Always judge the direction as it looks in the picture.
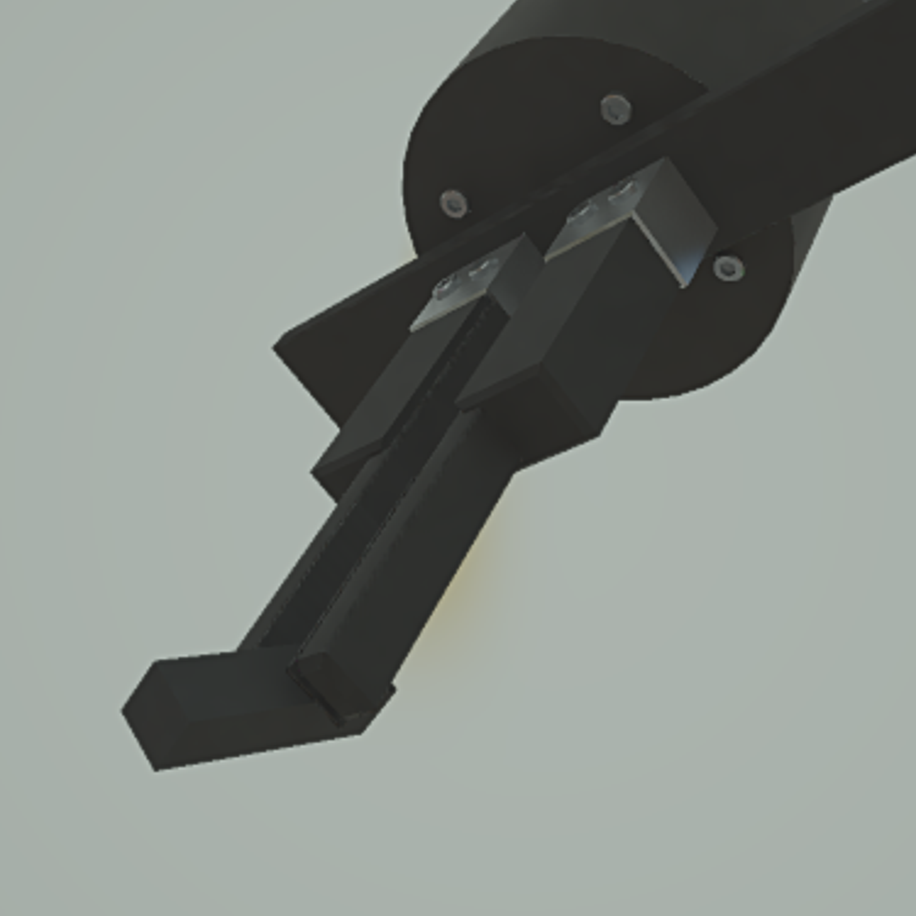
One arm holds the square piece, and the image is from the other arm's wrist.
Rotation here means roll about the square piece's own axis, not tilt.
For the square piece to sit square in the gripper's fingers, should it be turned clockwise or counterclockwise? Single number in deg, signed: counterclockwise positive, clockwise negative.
-26.5
